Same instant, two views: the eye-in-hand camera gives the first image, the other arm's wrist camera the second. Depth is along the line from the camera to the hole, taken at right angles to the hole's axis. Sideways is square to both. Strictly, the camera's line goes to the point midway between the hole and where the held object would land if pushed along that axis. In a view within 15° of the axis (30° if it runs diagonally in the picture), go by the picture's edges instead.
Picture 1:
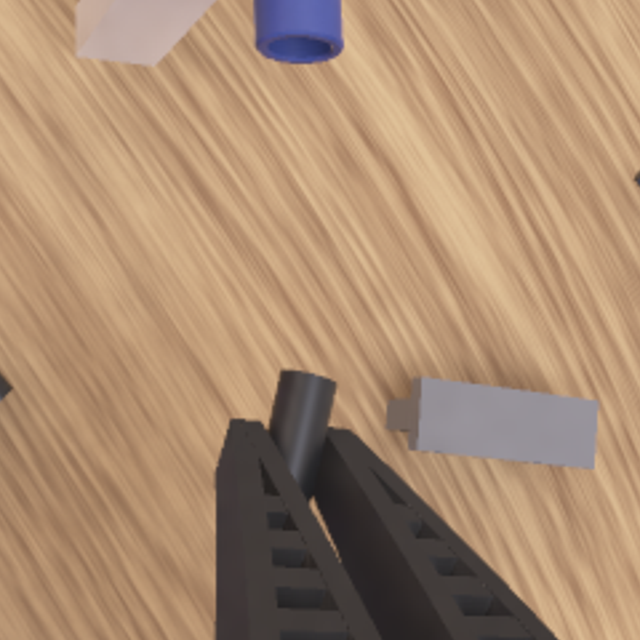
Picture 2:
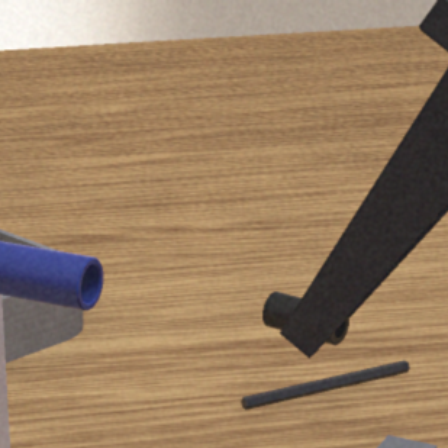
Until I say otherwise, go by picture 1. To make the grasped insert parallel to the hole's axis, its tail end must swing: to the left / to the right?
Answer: Right
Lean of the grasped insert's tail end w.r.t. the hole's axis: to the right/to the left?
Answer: Left
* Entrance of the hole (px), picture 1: (299, 49)
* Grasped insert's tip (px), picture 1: (309, 377)
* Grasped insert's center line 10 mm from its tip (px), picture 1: (291, 456)
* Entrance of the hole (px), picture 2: (91, 284)
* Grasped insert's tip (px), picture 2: (272, 309)
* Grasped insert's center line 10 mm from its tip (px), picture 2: (313, 320)
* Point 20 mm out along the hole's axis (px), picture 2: (172, 298)
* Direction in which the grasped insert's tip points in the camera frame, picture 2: [-0.76, -0.28, 0.58]
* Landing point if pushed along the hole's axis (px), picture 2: (93, 277)
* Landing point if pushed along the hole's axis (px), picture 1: (309, 47)
